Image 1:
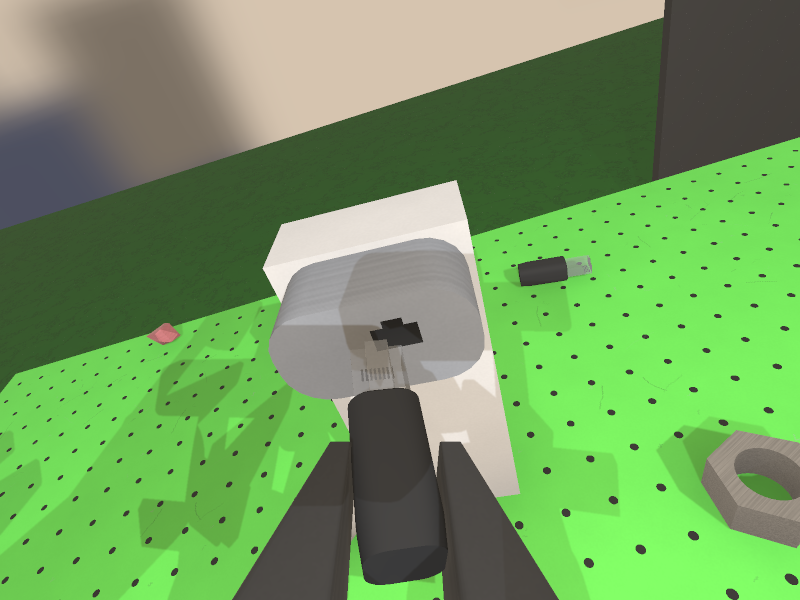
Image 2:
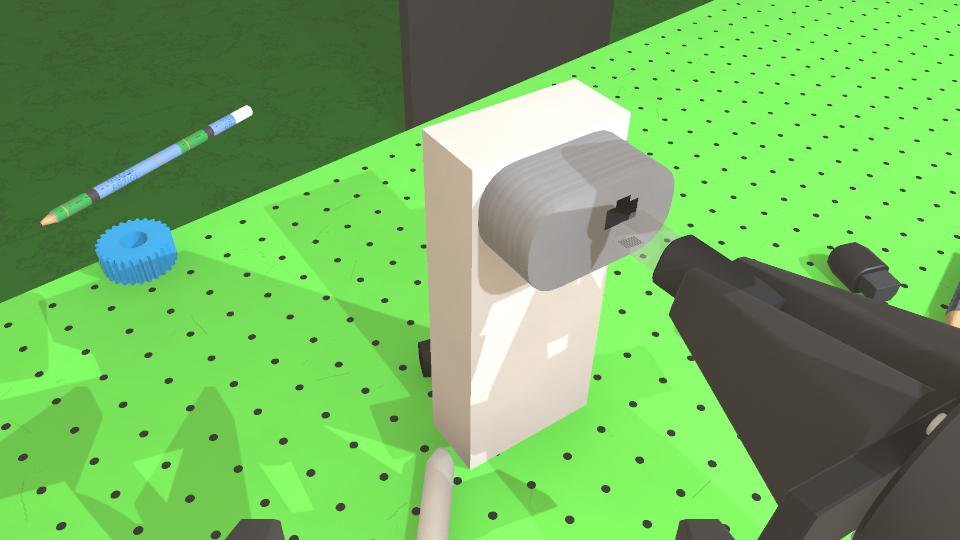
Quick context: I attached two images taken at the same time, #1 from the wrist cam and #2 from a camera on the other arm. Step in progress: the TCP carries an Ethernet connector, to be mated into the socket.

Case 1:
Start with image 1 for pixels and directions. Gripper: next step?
Tilt the Ethernet connector's tail end 8° left and 2° toward the camera, pivoting on its tip. Turn it 15° counterclockwise, as seen from its tail end. Move the Ethernet connector 4.8 mm right. Then slide it straight in.
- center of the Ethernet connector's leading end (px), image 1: [376, 356]
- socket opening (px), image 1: [396, 336]
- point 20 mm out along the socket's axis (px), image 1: [396, 400]
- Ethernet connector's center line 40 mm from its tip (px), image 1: [401, 535]
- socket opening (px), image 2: [621, 213]
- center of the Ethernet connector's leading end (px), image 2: [628, 227]
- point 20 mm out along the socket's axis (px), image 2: [672, 251]
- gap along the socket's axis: 7.5 mm
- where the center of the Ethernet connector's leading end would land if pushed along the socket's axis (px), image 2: [610, 214]
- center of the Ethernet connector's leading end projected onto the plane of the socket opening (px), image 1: [377, 335]
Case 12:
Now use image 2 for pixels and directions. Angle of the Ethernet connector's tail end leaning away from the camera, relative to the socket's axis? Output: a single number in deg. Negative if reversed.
+8
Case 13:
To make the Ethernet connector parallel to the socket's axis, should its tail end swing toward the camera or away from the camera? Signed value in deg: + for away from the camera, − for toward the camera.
-8
